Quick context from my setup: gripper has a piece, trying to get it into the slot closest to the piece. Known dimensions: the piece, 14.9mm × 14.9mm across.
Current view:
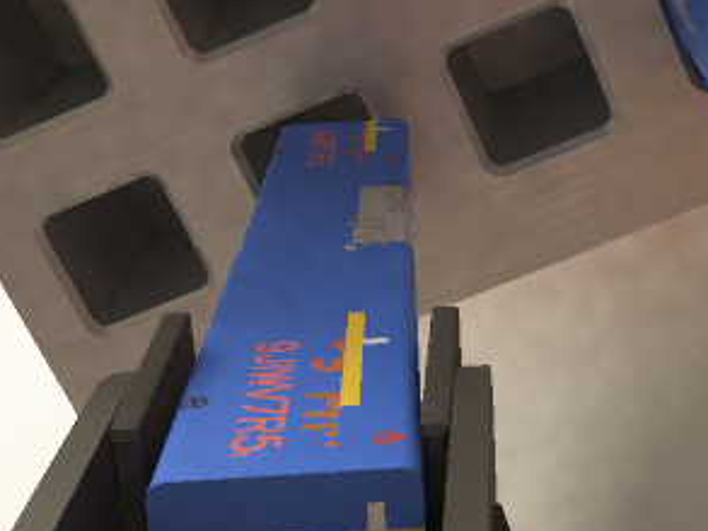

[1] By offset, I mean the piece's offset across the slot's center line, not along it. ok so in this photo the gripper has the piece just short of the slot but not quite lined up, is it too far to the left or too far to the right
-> too far to the right
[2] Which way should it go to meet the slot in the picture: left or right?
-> Left
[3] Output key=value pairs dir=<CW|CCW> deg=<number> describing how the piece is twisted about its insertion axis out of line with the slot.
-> dir=CW deg=21
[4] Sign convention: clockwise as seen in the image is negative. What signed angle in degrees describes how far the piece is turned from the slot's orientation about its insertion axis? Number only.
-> -21
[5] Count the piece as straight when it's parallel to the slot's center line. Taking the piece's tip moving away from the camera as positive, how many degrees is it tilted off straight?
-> 6°
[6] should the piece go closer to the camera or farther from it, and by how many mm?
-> farther from the camera, 1.6 mm
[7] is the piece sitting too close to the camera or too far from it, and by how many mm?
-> too close to the camera, 1.6 mm
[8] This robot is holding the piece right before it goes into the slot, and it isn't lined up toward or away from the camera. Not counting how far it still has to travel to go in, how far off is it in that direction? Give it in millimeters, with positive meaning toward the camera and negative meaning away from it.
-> +1.6 mm
